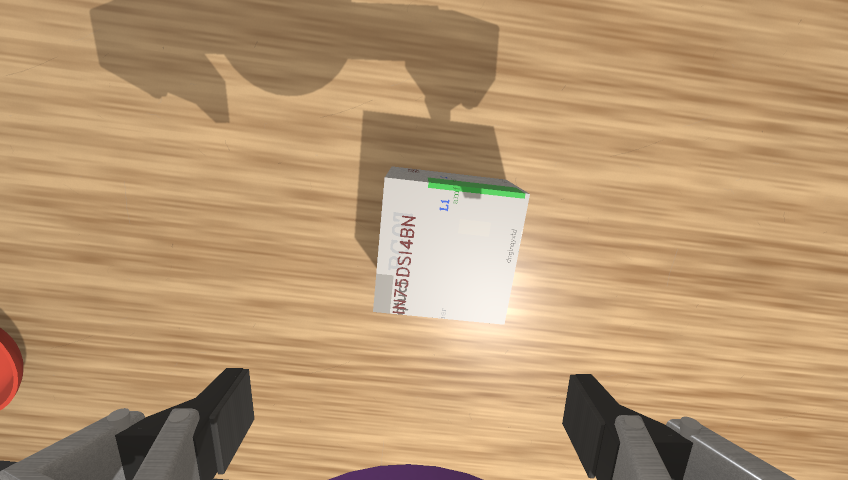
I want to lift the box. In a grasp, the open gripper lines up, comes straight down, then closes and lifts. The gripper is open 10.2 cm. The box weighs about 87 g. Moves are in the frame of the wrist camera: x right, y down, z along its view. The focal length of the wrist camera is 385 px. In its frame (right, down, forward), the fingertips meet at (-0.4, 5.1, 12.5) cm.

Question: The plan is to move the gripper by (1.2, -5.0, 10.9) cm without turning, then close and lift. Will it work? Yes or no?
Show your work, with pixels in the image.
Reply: Open fingertips: (352, 238) and (519, 243)
Their height above the table: 3.6 cm
Way in: clear.
The fingers overlap it by 2.1 cm from their tips.
Width at the pads: 7.8 cm
Once gripped, the pads press on it head-on.
Weight: about 87 g
Center of mass: (444, 240), 0.2 cm horizontally from the middle of where it's gripped
The pads can hold that.
Answer: Yes
